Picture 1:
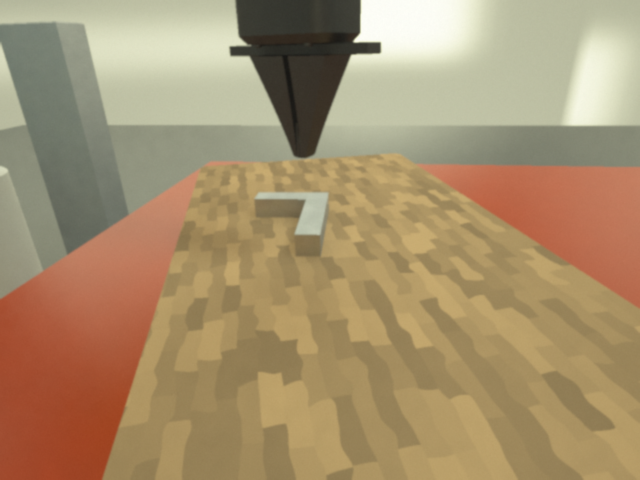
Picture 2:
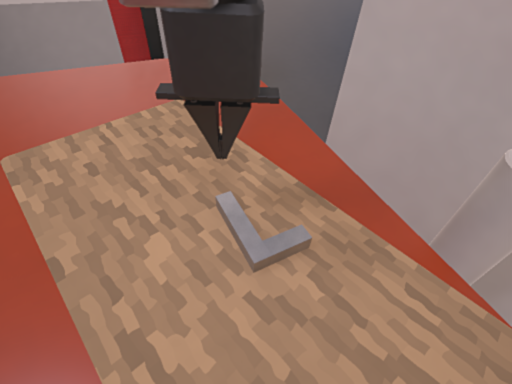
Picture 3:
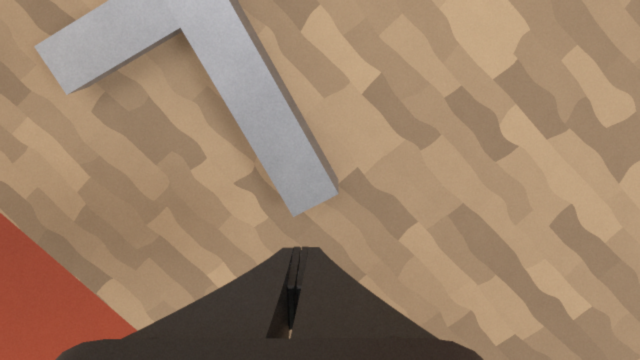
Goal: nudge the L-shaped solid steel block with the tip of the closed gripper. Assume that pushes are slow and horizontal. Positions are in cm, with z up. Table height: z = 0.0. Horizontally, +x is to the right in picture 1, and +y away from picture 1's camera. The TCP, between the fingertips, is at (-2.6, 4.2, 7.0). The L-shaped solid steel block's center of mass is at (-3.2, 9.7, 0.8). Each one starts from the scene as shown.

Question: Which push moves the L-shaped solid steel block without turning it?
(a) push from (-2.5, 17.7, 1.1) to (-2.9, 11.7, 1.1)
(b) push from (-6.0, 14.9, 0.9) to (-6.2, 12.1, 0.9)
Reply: (a)

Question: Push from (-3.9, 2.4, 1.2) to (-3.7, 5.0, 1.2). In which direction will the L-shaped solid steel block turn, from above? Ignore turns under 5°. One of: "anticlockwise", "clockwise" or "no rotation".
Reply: no rotation

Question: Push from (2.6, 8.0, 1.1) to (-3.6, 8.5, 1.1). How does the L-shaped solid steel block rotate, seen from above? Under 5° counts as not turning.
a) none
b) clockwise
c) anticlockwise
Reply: b

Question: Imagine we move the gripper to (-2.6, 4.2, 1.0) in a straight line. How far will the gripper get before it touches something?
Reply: About 5.4 cm

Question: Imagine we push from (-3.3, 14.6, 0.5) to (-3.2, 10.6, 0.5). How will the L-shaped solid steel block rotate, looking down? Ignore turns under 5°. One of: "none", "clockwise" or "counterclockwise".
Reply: none

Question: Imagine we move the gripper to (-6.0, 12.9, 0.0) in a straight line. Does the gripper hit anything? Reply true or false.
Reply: true

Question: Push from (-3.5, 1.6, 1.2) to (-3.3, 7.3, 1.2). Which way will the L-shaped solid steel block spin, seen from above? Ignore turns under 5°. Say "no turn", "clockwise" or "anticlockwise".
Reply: no turn

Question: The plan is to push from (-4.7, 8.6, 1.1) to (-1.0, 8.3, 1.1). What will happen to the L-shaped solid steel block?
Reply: It slides, and turns counterclockwise by about 25° (seen from above).

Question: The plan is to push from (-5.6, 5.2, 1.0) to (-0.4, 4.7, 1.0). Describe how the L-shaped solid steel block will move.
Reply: It slides, and turns counterclockwise by about 30° (seen from above).

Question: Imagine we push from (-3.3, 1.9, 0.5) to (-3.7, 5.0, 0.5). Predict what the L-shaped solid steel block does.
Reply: It slides along with almost no turn.
